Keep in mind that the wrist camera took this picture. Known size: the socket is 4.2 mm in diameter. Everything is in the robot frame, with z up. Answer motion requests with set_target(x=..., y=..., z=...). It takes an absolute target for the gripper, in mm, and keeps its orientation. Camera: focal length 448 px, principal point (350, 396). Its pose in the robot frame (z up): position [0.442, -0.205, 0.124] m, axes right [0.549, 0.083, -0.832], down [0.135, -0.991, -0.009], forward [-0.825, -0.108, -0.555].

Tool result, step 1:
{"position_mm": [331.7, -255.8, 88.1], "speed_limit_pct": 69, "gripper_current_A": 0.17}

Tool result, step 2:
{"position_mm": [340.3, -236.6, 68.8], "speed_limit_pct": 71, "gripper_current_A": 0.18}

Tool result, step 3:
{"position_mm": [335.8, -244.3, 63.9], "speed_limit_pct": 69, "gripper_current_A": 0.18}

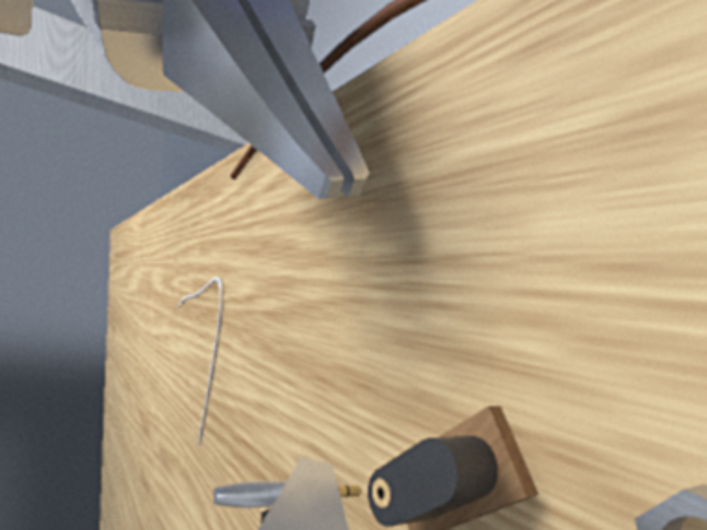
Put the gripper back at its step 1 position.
set_target(x=331.7, y=-255.8, z=88.1)
